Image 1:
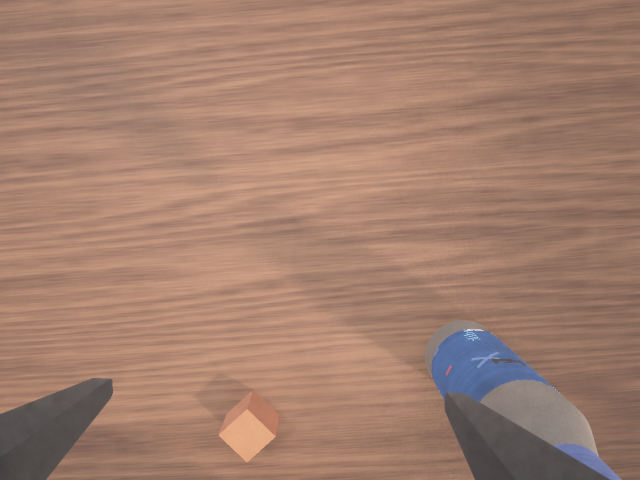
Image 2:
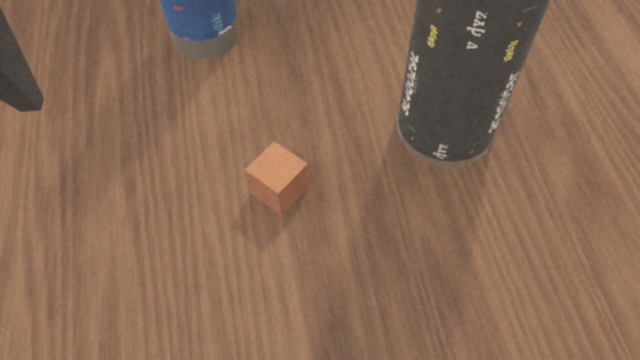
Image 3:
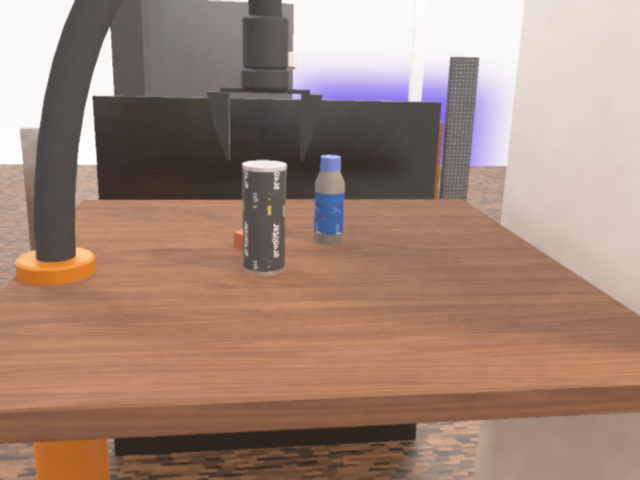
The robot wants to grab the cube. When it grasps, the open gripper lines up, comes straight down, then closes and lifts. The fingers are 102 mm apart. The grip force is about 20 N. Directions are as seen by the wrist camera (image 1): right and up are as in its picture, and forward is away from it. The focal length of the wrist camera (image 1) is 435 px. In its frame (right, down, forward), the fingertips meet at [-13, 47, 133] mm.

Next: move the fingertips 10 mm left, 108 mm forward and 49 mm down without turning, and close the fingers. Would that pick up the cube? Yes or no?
No

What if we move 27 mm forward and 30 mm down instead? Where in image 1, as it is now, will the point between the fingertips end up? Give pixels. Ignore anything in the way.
[285, 447]

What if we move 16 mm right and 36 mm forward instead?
[327, 360]
